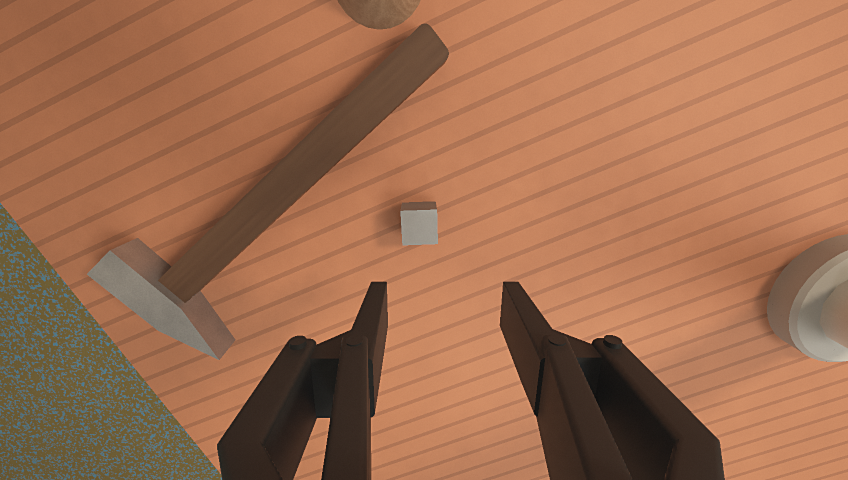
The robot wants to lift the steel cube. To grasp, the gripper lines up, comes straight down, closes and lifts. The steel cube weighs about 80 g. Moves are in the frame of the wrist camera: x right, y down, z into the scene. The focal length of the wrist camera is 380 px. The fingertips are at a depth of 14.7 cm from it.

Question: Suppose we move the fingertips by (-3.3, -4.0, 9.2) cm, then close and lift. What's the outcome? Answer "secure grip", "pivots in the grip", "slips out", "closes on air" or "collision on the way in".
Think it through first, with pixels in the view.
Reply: Open fingertips: (349, 216) and (419, 216)
Their height above the table: 0.9 cm
Way in: a finger hits the steel cube at (419, 236).
Answer: collision on the way in

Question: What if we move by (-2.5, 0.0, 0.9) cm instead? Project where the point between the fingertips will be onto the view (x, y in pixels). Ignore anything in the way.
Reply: (382, 300)

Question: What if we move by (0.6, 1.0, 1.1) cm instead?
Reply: (456, 323)
